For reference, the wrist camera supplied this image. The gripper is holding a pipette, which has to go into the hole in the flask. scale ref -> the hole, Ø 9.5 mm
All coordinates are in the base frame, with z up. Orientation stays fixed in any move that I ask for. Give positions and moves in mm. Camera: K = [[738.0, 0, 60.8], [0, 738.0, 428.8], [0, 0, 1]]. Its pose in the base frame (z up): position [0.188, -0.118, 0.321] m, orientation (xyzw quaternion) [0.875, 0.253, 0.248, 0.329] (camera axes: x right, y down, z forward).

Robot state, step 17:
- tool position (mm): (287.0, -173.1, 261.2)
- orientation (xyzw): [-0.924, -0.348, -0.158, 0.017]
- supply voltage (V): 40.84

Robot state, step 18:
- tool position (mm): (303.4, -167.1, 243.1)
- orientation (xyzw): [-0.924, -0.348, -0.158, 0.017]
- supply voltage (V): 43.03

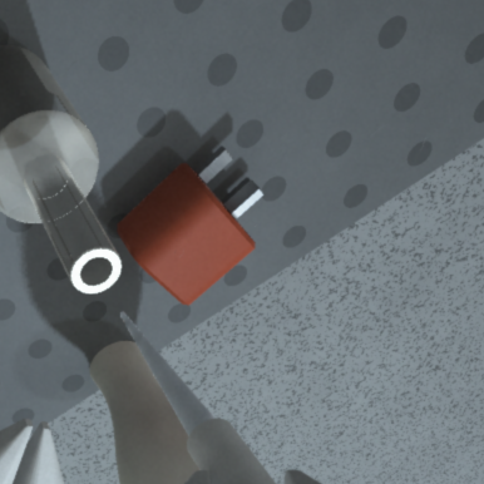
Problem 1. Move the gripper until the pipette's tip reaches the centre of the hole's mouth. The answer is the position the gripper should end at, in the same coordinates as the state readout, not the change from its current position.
(301.2, -166.9, 225.2)
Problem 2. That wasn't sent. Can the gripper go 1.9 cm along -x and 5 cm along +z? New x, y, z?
(284.4, -167.1, 293.1)
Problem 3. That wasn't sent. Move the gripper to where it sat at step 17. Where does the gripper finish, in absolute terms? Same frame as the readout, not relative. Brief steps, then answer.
Now at (303.4, -167.1, 243.1)
Move by (-16.4, -6.0, 18.1)
x: 303.4 - 16.4 = 287.0
y: -167.1 - 6.0 = -173.1
z: 243.1 + 18.1 = 261.2
Answer: (287.0, -173.1, 261.2)
